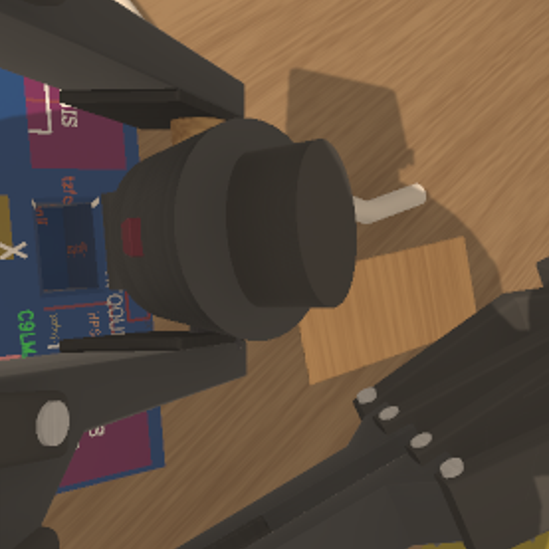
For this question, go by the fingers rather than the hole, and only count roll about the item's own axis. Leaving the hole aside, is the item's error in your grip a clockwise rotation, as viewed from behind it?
No
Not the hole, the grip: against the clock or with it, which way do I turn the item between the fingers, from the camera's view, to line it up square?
with
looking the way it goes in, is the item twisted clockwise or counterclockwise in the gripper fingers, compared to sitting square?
counterclockwise
